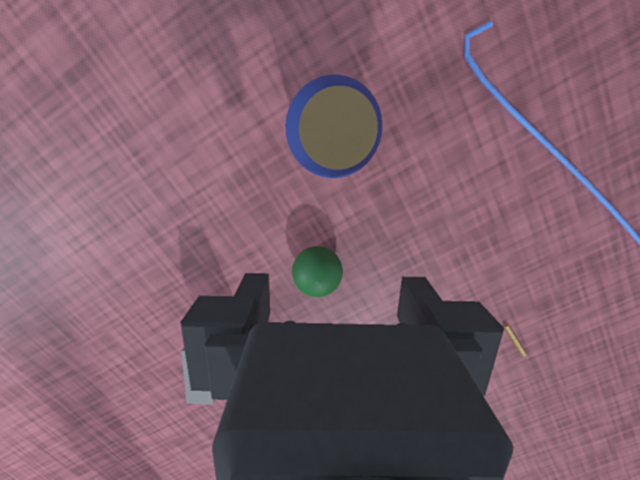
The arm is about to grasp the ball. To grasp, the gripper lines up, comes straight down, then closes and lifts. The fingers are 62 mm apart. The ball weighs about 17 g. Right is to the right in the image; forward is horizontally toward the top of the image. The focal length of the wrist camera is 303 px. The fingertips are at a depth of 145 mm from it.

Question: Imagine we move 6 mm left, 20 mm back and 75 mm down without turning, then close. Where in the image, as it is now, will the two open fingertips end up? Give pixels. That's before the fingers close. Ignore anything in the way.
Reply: (278, 264) and (362, 266)

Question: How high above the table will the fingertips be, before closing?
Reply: 16 mm

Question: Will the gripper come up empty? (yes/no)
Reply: no

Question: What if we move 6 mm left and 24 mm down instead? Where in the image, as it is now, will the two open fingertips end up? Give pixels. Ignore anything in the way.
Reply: (266, 271) and (377, 274)

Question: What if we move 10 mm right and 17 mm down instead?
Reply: (293, 276) and (410, 279)

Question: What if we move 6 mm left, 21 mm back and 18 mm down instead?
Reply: (266, 310) and (377, 312)
